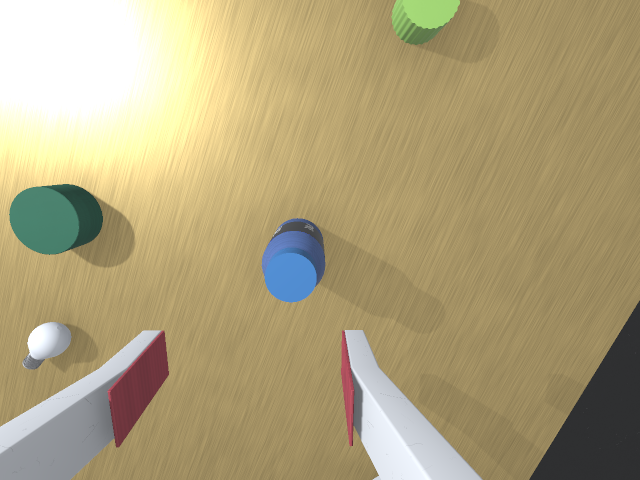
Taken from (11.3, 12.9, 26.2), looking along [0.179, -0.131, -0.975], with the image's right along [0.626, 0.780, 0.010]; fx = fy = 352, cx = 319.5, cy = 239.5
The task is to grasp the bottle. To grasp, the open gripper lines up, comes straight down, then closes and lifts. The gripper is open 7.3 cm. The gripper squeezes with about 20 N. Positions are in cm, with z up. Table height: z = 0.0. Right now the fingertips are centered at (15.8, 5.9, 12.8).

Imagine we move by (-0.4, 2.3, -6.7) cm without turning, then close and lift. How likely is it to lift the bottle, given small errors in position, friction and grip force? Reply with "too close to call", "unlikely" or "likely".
likely
